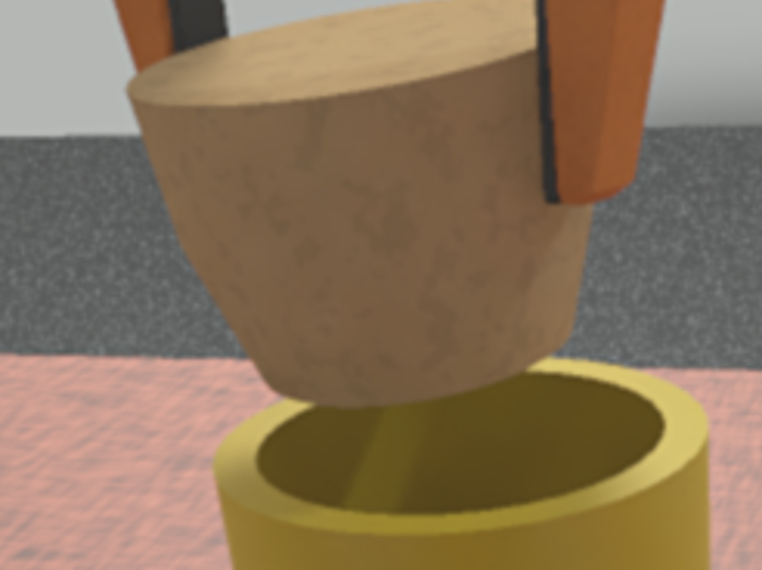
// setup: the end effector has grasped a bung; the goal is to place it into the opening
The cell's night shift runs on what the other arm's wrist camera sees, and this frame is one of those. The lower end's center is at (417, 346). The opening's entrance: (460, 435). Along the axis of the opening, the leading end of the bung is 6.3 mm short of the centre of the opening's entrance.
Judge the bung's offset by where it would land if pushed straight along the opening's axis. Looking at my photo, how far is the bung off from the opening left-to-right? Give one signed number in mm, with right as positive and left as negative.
-2.8 mm

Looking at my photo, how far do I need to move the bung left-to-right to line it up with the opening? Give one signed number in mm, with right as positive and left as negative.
+2.8 mm

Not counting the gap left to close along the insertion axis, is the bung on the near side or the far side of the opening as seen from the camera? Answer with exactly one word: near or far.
far

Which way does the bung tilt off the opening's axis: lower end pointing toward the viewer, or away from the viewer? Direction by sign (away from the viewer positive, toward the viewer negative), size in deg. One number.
1

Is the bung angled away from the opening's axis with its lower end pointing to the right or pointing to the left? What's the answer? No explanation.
right

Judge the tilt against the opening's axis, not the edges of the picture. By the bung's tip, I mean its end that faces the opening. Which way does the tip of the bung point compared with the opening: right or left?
Right

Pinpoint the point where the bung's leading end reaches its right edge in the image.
(571, 320)

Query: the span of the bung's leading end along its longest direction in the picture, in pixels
314 px

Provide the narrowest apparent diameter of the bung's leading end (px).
99 px

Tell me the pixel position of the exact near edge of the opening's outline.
(471, 512)

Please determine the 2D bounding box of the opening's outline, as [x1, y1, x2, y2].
[256, 369, 665, 515]

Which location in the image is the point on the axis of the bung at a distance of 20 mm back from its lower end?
(367, 87)

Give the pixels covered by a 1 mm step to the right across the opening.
12.0

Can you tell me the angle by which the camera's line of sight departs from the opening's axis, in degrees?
71°

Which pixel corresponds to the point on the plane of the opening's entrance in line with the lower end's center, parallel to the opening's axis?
(426, 420)

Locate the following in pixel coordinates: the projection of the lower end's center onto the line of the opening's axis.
(452, 360)
